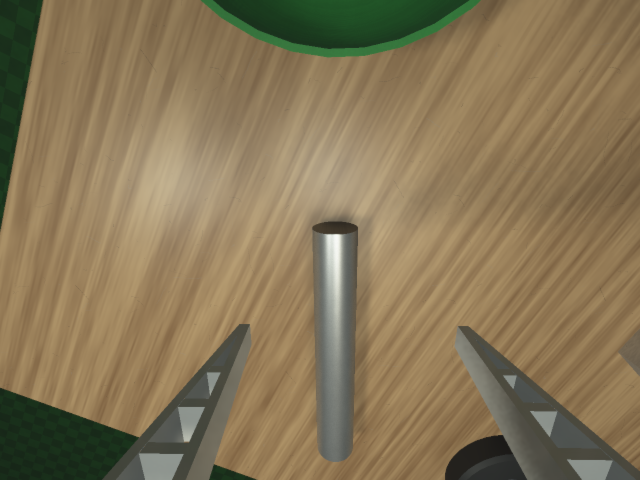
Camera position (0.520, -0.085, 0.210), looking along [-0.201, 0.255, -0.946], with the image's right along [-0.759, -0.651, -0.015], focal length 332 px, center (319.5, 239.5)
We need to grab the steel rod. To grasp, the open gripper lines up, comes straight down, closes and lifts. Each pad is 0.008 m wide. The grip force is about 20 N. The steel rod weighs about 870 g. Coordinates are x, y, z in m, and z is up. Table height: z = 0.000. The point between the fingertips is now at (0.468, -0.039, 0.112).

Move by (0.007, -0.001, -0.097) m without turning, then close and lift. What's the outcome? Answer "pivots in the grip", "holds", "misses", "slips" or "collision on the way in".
pivots in the grip

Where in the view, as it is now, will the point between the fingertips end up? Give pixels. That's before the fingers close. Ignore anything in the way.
(333, 234)
